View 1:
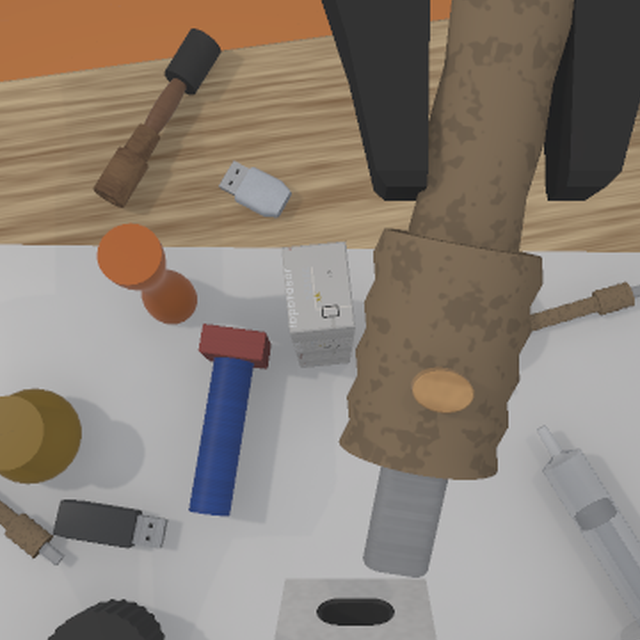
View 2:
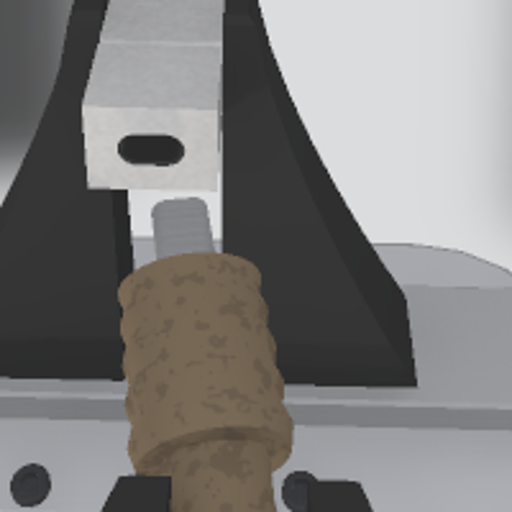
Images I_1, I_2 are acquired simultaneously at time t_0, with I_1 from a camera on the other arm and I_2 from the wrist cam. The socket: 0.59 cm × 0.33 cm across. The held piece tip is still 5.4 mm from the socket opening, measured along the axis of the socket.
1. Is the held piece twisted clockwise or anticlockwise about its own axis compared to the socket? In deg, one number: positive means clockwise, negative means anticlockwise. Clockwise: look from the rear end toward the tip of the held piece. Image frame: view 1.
0.0

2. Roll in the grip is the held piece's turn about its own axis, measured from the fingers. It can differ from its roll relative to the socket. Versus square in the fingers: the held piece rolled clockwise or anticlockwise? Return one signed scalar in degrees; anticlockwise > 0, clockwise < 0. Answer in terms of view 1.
0.0

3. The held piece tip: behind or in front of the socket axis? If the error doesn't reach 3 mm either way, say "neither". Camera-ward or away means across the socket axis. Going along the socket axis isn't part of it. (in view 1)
neither

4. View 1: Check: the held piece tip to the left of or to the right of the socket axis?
Right

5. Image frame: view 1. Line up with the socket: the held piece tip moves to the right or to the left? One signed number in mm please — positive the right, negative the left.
-3.1

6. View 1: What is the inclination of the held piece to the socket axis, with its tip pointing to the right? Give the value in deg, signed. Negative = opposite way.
-10.0
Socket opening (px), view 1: (355, 611)
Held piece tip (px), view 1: (394, 566)
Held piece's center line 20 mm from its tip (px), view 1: (447, 315)
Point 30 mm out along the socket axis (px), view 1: (355, 243)
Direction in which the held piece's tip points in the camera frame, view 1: [-0.17, 0.96, 0.23]
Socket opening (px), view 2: (151, 150)
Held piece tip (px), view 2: (179, 208)
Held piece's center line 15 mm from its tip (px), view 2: (198, 342)
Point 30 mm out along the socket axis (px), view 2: (107, 433)
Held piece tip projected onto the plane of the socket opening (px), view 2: (183, 169)
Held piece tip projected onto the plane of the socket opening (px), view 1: (394, 627)
